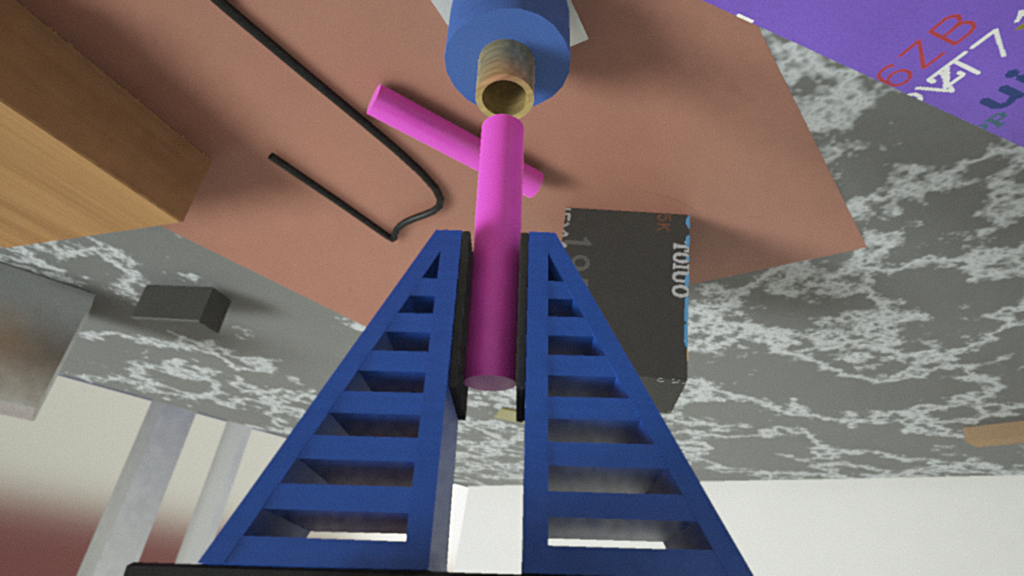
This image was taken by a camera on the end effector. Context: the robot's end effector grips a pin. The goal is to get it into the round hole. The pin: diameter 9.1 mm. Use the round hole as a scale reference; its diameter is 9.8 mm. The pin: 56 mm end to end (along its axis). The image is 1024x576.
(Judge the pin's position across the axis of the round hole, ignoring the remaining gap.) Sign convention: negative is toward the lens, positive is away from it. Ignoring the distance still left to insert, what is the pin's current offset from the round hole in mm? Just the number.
3.3
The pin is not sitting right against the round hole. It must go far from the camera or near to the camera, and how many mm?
Near to the camera, by 3.3 mm.
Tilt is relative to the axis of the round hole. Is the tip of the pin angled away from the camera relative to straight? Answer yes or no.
no
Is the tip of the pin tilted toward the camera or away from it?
toward
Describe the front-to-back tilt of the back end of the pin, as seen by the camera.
Leaning away from the camera
